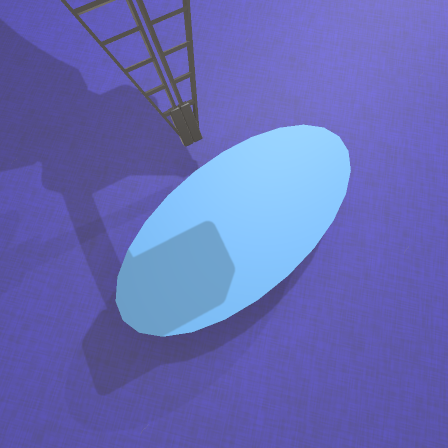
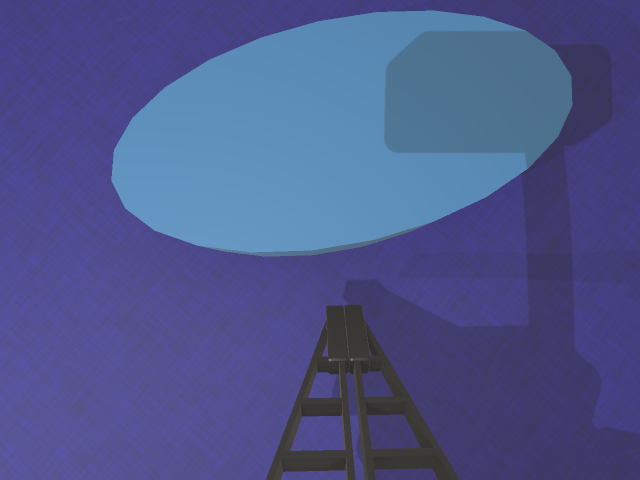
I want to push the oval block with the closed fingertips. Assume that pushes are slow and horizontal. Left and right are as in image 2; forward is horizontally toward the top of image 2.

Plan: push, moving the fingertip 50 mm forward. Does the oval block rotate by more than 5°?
No.

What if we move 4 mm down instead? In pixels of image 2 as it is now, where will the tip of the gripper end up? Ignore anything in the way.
(343, 310)
